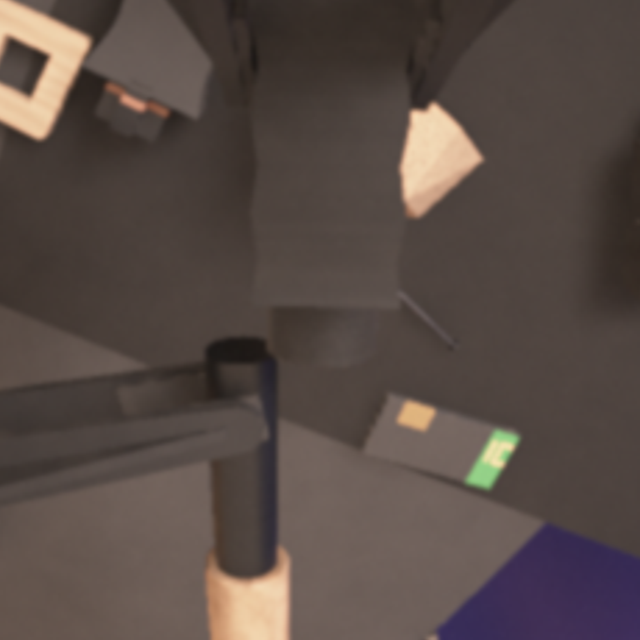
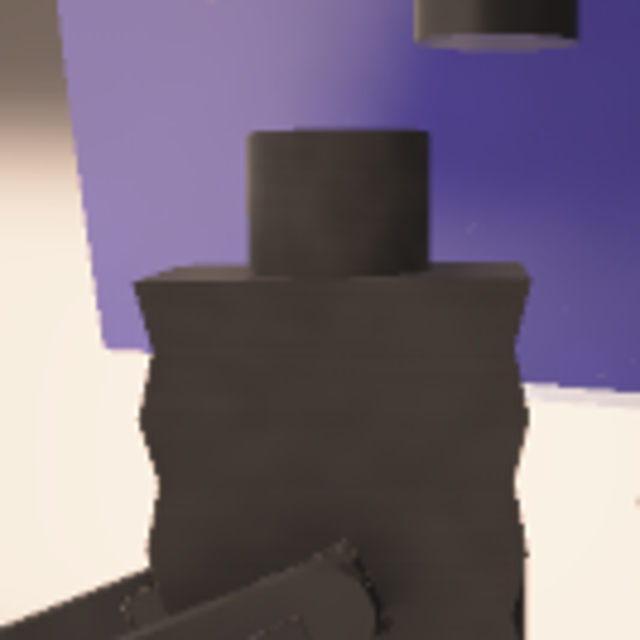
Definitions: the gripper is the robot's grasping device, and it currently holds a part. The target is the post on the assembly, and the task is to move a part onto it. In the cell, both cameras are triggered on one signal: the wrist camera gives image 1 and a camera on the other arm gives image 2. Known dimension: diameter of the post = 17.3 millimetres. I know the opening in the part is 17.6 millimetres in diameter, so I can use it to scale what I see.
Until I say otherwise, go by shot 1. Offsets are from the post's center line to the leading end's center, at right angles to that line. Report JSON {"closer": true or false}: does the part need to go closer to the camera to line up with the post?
{"closer": false}
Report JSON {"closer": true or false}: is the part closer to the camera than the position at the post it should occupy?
{"closer": true}
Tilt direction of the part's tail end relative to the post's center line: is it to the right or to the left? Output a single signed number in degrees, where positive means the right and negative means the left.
0.0
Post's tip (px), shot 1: (241, 349)
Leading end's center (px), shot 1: (321, 346)
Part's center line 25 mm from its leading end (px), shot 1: (324, 226)
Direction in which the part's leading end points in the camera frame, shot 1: [-0.02, 0.90, 0.44]
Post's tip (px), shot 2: (496, 42)
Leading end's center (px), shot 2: (338, 131)
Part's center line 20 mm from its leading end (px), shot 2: (339, 299)
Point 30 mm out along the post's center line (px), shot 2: (496, 328)
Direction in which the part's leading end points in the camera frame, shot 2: [0.00, -0.98, -0.22]
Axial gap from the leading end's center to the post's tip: 9 mm
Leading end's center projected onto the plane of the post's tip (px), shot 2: (337, 59)
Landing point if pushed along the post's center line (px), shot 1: (319, 385)
